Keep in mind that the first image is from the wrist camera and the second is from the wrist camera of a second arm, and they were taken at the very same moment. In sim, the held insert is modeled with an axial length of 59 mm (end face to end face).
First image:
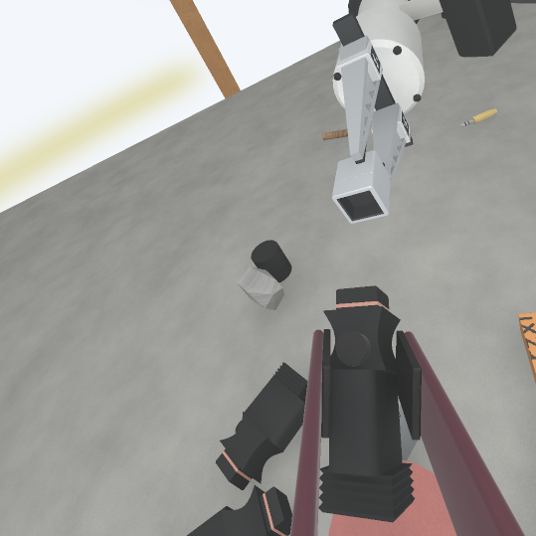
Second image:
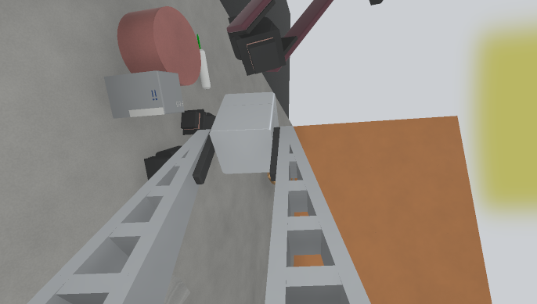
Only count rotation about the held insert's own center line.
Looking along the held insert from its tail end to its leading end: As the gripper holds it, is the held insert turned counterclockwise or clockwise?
Counterclockwise

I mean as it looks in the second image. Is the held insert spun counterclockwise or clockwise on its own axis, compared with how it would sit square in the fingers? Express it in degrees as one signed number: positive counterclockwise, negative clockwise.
-23.4
